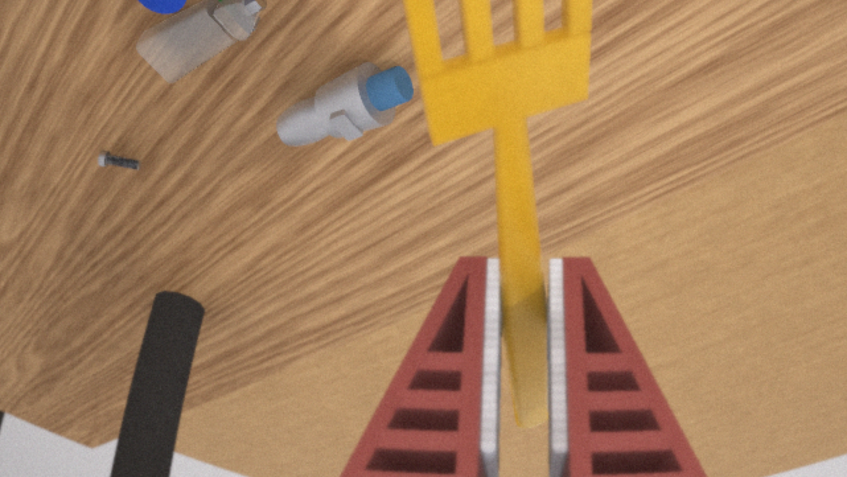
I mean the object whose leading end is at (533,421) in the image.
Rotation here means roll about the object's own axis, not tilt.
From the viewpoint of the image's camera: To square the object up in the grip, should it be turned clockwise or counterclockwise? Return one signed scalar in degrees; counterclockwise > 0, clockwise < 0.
-21.4
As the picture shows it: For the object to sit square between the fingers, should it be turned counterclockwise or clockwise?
clockwise
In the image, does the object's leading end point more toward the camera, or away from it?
away
